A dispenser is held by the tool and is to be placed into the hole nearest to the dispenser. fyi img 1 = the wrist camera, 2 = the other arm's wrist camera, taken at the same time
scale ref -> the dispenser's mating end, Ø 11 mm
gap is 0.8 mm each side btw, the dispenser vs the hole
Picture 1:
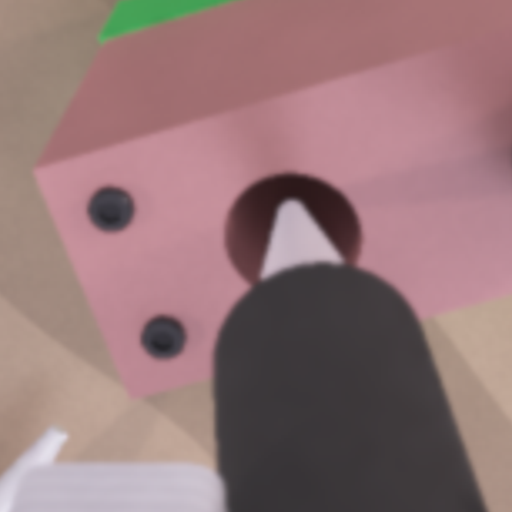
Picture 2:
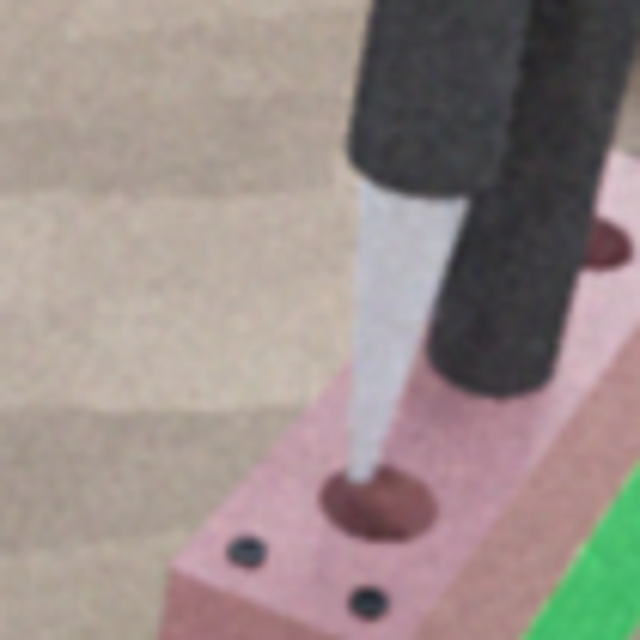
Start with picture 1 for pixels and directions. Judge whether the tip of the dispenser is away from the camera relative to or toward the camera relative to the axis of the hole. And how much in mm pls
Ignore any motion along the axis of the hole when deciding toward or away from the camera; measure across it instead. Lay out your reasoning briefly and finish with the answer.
Picture 1: tip at (291, 212), hole at (293, 237)
Picture 2: tip at (359, 475), hole at (378, 503)
Let g be the gap along the axis, d the offset away from picture 1's camera, and s the offset to the right in picture 1
s ≈ -0.6 mm
In picture 1 it looks -2.1 mm out along the axis: 0.41 g + 0.91 d = -2.1
In picture 2 it looks 2.5 mm out along the axis: 0.76 g - 0.48 d + 0.45 s = 2.5
Solving: g = 1.7 mm, d = -3.1 mm
So: 3.1 mm toward
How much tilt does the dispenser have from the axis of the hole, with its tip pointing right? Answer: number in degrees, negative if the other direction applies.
-6
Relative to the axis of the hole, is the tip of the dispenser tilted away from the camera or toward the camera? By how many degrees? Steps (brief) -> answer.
If it were straight, the dispenser would be seen about 24° from end-on
It's seen about 17° from end-on
Its back end leans 24 - 17 = 7° toward the camera, so its tip points away from the camera
So: 7° away
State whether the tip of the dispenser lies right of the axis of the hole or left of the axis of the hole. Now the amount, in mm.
0.6 mm left
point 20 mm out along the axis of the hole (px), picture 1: (274, 338)
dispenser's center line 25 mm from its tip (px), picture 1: (309, 308)
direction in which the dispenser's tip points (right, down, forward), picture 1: [-0.11, -0.27, 0.96]
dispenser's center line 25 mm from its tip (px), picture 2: (400, 265)
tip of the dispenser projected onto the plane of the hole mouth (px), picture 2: (357, 487)
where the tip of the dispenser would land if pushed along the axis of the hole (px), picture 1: (292, 205)
